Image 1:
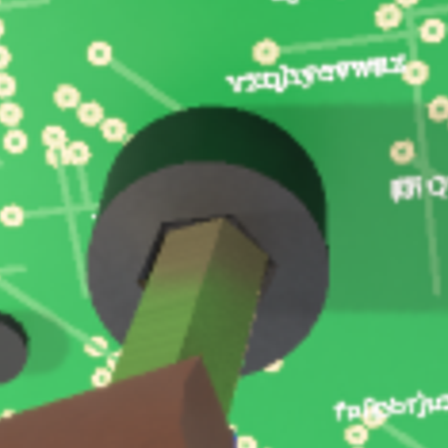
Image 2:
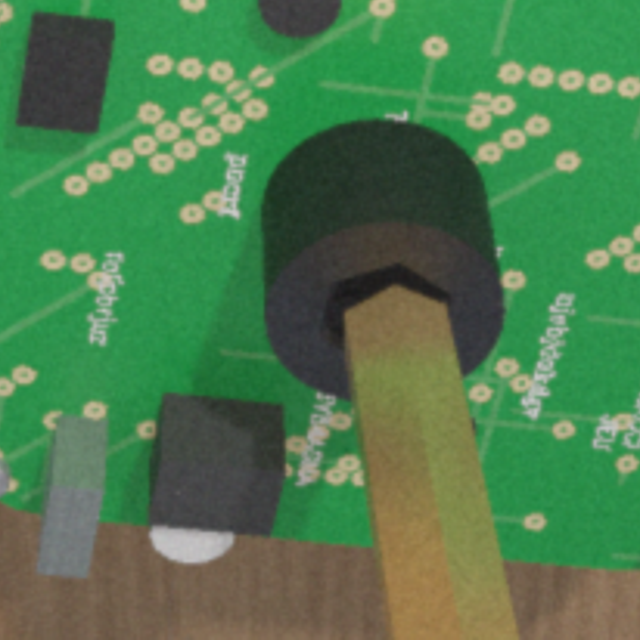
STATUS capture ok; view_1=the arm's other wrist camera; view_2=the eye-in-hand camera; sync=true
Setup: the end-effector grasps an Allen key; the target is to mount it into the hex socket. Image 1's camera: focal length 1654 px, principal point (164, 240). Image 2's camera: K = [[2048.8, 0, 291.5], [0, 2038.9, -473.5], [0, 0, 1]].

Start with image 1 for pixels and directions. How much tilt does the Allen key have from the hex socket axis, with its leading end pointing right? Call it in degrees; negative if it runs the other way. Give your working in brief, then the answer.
Leading end at (213, 267)
10 mm back along its center line: (193, 329)
If it were straight, that would be at (206, 332)
The difference has a component of 13.4 px left
At about 14.67 px/mm, that's 13.4 / 14.67 = 0.9 mm
Its rear end leans asin(0.9 / 10) = 5° that way, so its leading end points right
Answer: 5
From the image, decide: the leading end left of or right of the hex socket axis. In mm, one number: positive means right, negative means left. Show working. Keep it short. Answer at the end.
Leading end at (213, 267), hex socket at (207, 274)
Gap along the axis ≈ 0.5 mm
Pushed straight in, it lands at (213, 264)
Its miss has a component of 5.4 px right
Scale that way ≈ 13.52 px/mm
Offset = 5.4 / 13.52 = 0.4 mm
Answer: 0.4
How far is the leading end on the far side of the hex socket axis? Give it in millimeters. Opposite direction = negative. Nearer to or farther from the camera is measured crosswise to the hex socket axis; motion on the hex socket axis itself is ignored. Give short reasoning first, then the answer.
Image 1: leading end at (213, 267), hex socket at (207, 274)
Image 2: leading end at (394, 327), hex socket at (385, 315)
Let g be the gap along the axis, d the offset away from image 1's camera, and s the offset to the right in image 1
s ≈ 0.4 mm
In image 1 it looks -0.6 mm out along the axis: 0.45 g + 0.89 d = -0.6
In image 2 it looks 0.9 mm out along the axis: 0.71 g - 0.34 d + 0.61 s = 0.9
Solving: g = 0.5 mm, d = -0.9 mm
Answer: -0.9
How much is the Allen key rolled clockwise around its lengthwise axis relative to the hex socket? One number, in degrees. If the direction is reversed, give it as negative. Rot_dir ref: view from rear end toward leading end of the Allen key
-11
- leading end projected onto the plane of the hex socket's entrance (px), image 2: (393, 322)
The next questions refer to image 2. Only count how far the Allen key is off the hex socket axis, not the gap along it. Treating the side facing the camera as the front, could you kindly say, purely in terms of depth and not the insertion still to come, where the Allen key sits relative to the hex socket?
Behind it
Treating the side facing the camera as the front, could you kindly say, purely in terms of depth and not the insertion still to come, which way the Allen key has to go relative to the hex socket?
Toward the front
